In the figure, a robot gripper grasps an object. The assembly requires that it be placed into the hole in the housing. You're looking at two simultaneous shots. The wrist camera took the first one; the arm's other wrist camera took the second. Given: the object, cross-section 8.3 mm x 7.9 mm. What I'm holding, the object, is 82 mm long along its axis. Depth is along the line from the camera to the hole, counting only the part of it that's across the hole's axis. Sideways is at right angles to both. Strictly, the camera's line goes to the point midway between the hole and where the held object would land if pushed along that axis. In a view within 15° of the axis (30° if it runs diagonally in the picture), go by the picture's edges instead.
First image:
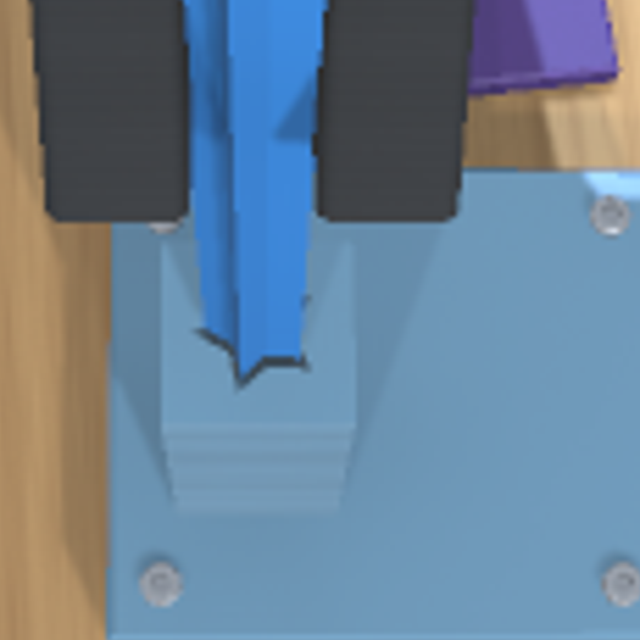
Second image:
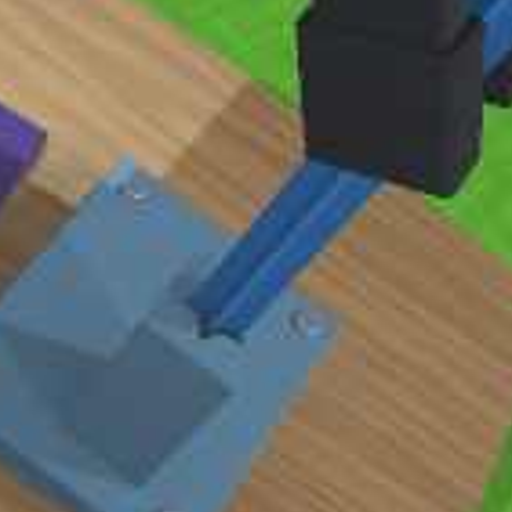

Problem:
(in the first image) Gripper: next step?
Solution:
It's lined up and straight, so push it straight in.
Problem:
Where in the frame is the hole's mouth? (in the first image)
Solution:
(258, 332)
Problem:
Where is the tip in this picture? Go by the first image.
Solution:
(257, 327)
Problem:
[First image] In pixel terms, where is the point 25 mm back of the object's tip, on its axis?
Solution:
(256, 237)
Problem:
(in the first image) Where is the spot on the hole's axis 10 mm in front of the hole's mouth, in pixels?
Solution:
(258, 299)
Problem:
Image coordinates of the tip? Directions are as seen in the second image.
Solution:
(222, 309)
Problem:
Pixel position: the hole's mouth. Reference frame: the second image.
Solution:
(219, 313)
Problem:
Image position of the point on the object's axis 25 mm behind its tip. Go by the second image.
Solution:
(299, 221)
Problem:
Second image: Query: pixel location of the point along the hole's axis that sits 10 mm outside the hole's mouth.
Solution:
(247, 281)
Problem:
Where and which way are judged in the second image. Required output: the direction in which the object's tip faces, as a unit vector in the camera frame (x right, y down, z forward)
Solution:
[-0.48, 0.39, 0.79]
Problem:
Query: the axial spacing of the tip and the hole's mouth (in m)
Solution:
0.0013
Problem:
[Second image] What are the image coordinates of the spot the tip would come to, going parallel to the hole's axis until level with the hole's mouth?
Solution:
(219, 314)
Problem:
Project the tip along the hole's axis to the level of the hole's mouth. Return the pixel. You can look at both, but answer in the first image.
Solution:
(257, 332)
